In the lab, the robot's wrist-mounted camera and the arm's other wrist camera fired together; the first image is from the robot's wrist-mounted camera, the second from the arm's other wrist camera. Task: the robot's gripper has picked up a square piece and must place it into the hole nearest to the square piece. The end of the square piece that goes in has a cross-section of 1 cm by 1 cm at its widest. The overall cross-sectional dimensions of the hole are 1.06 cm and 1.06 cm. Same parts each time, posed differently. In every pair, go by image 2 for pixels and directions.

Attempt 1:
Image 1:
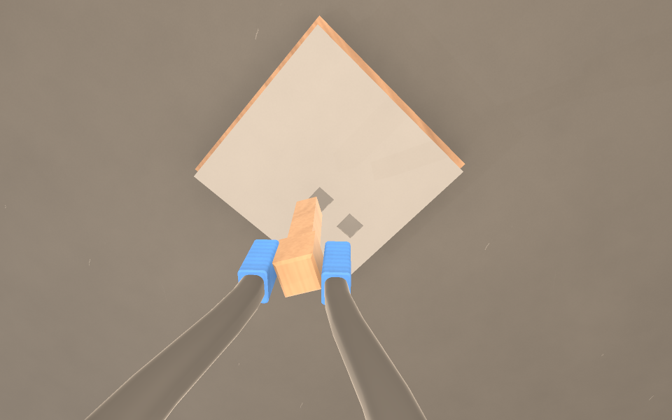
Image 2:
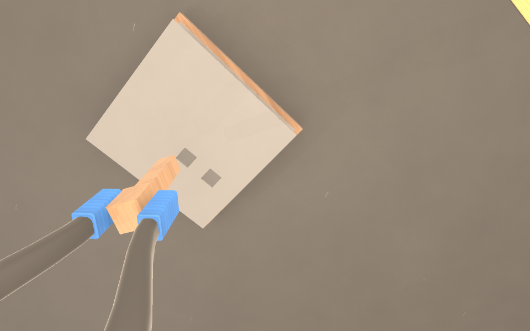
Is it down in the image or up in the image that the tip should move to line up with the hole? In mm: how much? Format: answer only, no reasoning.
3.3 mm down
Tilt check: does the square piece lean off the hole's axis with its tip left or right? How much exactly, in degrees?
1.8 deg left

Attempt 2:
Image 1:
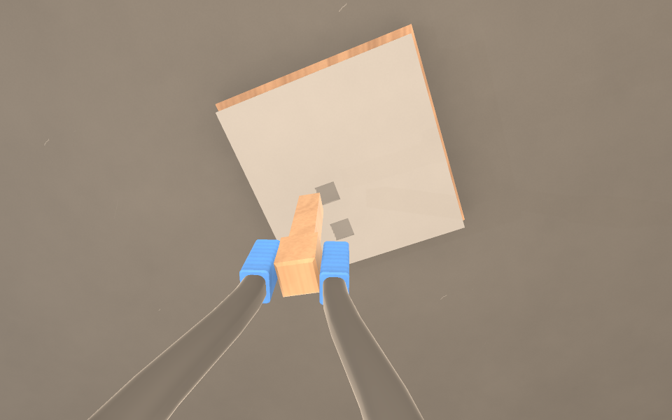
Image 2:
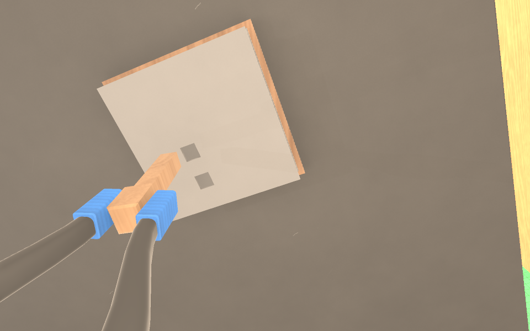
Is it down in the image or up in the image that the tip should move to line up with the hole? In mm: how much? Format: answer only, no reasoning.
1.4 mm down
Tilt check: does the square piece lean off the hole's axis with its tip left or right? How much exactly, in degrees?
0.6 deg left
